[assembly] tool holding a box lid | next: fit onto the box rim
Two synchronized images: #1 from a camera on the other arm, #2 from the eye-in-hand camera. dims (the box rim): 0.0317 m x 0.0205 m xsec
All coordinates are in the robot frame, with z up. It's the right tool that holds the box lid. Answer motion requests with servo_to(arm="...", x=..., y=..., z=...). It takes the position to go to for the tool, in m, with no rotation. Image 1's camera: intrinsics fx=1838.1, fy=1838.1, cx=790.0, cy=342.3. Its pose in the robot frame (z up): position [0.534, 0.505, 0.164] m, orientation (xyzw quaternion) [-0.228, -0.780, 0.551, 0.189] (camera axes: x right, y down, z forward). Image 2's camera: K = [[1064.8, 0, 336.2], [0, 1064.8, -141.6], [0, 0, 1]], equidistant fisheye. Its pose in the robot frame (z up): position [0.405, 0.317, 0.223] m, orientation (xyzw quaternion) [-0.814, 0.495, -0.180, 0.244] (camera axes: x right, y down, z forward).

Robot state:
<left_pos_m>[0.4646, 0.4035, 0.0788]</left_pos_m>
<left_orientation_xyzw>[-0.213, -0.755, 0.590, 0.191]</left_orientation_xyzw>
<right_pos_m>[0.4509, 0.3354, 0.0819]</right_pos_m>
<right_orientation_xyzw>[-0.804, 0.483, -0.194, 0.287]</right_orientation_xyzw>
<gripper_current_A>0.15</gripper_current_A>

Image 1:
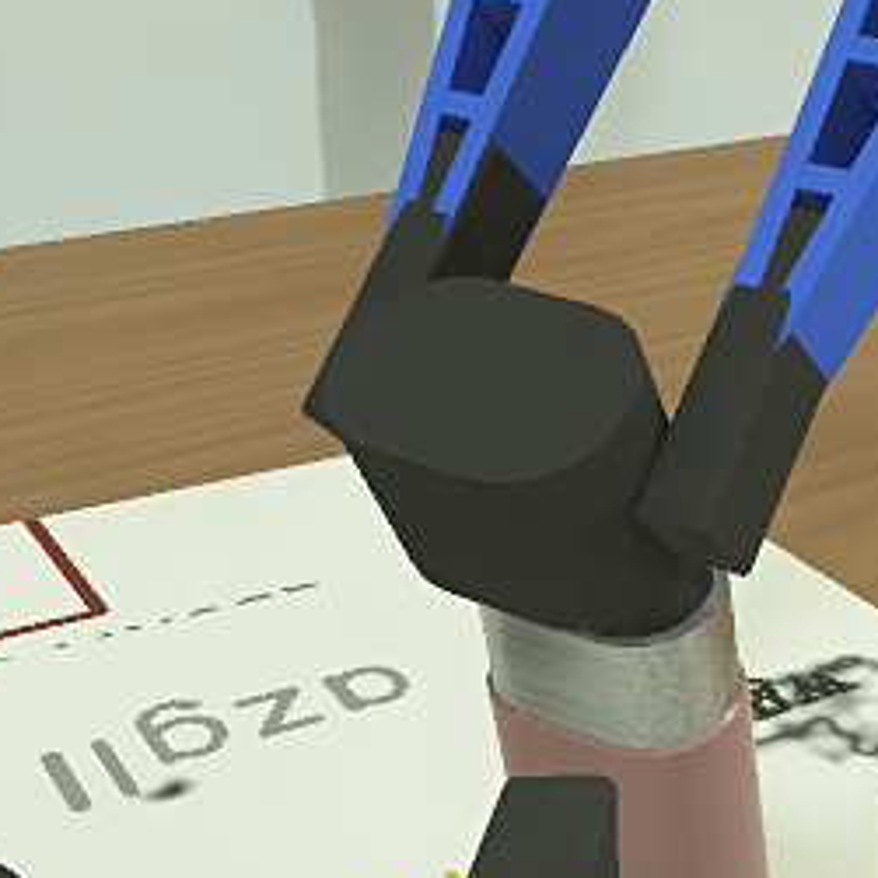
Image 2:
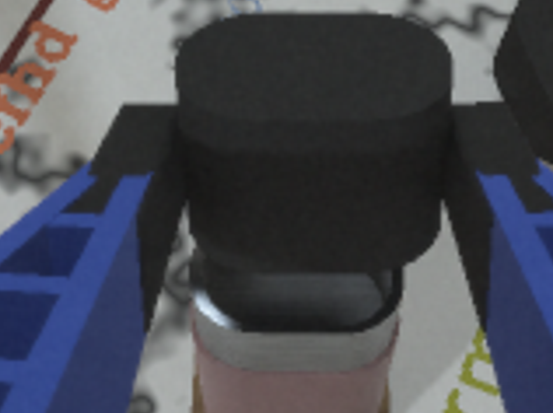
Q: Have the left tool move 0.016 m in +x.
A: servo_to(arm="left", x=0.4806, y=0.4035, z=0.0788)
